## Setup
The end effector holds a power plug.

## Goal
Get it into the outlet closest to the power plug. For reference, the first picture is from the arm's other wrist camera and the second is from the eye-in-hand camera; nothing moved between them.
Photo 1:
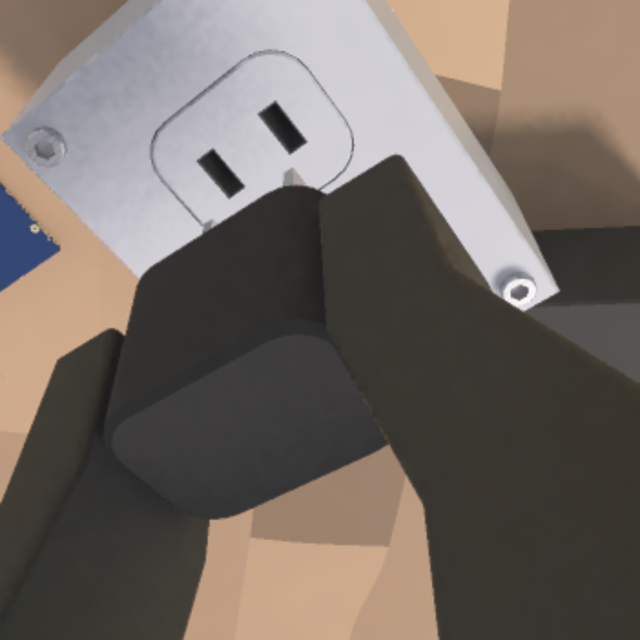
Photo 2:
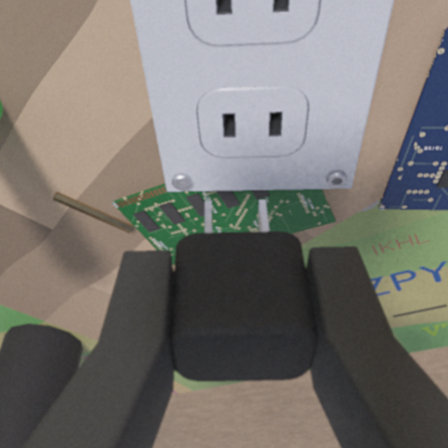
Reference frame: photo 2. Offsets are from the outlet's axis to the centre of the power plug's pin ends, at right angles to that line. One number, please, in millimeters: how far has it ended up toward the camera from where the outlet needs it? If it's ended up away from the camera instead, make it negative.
-1 mm
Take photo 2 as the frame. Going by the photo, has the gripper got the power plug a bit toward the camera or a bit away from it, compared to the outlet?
A bit away from the camera, 1 mm.
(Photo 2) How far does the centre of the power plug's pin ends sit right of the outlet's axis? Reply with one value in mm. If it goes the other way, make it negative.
-4
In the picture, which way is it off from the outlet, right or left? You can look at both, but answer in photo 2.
left
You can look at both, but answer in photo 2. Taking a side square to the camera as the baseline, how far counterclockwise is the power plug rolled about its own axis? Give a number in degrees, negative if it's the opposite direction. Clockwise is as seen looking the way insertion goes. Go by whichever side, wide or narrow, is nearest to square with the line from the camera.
-2.8
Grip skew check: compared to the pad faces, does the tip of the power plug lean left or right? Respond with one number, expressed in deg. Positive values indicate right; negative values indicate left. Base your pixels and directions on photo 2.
0.0
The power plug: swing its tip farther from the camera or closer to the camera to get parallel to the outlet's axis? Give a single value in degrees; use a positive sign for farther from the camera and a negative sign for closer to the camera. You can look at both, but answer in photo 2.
-4.7
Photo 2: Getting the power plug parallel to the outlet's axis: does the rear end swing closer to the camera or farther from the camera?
farther
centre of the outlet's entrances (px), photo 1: x=251, y=151
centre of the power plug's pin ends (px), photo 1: x=262, y=212
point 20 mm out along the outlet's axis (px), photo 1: x=244, y=205
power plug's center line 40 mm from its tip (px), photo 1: x=251, y=435
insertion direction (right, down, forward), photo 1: [0.02, -0.58, 0.81]
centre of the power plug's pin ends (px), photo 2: x=235, y=209
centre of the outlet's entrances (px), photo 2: x=252, y=125
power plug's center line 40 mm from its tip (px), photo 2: x=243, y=358
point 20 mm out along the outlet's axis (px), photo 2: x=253, y=176
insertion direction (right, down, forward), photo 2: [0.04, -0.78, 0.62]
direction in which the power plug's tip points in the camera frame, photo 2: [0.00, -0.73, 0.69]
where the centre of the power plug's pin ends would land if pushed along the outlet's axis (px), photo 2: x=236, y=128
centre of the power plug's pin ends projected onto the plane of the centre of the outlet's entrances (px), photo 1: x=268, y=129
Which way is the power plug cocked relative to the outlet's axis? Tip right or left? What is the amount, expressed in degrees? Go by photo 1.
left, 1.2°
